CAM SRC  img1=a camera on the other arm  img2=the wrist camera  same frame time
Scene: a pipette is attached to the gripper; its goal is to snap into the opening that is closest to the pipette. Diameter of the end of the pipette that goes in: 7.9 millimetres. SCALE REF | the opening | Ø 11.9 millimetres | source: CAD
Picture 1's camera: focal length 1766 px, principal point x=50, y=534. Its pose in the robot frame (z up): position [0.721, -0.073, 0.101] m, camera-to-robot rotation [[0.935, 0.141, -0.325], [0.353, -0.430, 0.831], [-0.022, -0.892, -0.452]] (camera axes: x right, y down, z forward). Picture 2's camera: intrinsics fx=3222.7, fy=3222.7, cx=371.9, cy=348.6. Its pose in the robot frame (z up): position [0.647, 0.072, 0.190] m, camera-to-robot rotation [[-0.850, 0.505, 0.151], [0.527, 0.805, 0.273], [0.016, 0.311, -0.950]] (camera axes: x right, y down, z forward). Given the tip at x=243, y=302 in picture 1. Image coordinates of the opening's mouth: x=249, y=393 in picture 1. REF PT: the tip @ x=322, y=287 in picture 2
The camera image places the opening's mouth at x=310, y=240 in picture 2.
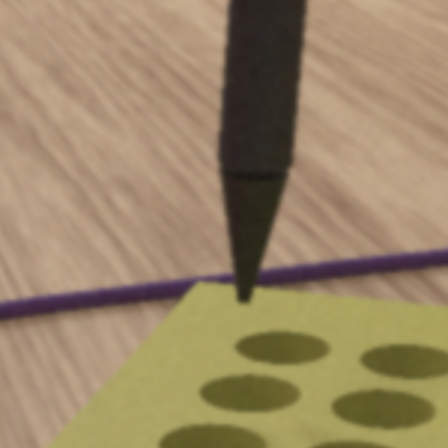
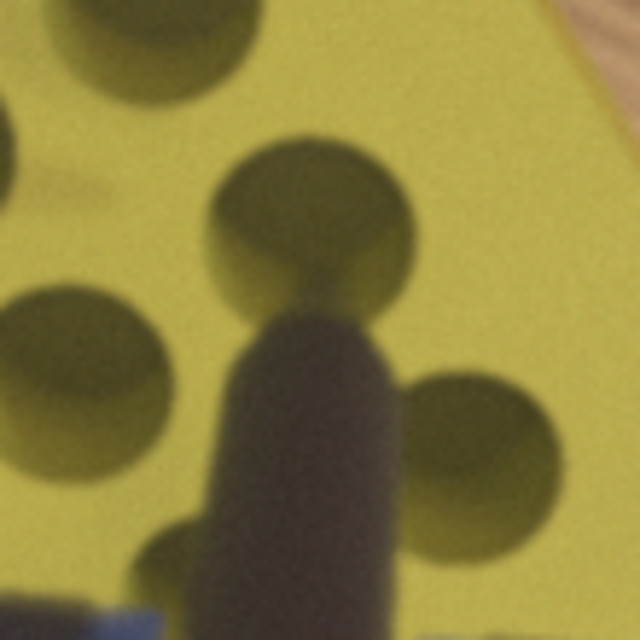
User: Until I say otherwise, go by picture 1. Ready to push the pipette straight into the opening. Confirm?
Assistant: Not yet. Tilt the pipette's rear end 3 degrees to the left, pivoting on its tip. Then slide it straight in.

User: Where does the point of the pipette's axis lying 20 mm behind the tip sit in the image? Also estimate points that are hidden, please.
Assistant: x=257, y=129

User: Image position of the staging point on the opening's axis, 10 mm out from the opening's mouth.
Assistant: x=252, y=312

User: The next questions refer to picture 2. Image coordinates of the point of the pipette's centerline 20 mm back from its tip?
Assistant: x=308, y=431

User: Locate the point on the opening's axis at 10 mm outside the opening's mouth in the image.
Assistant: x=309, y=295

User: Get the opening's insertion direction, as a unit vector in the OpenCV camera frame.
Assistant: [-0.02, -0.31, 0.95]

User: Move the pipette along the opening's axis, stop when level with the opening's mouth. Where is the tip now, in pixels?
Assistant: x=322, y=226

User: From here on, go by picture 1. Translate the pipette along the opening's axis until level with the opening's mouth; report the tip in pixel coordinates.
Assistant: x=241, y=393
